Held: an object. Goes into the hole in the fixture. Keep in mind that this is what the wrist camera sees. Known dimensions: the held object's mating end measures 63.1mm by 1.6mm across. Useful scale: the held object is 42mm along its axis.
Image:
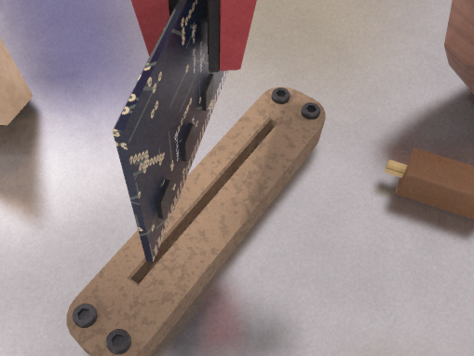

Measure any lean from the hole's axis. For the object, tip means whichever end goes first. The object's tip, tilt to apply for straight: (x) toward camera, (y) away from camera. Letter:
x
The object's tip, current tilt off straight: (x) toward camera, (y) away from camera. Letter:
y
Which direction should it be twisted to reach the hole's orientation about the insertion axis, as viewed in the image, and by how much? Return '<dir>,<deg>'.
clockwise,19
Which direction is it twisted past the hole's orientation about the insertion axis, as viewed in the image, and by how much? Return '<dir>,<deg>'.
counterclockwise,19
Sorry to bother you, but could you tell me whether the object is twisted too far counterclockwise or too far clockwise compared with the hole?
Counterclockwise
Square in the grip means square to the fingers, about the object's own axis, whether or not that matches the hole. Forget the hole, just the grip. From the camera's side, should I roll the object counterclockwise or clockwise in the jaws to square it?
counterclockwise
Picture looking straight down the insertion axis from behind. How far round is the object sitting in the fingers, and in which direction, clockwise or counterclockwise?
19° clockwise
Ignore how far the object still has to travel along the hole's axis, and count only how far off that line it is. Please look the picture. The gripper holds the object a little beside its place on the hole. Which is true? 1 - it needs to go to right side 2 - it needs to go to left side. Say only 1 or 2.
1
